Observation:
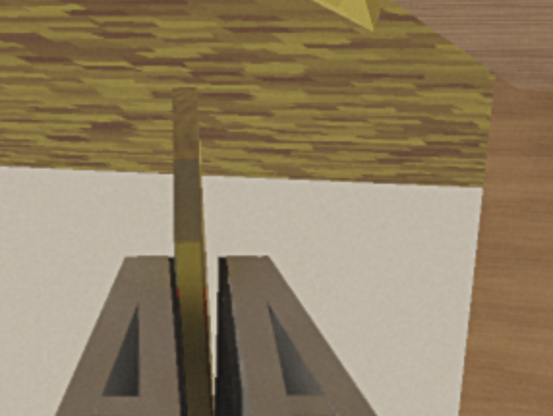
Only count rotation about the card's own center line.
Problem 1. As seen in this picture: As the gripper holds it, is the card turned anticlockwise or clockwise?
anticlockwise
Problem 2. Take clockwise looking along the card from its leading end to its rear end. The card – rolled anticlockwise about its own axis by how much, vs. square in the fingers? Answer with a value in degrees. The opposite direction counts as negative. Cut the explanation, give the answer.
-4
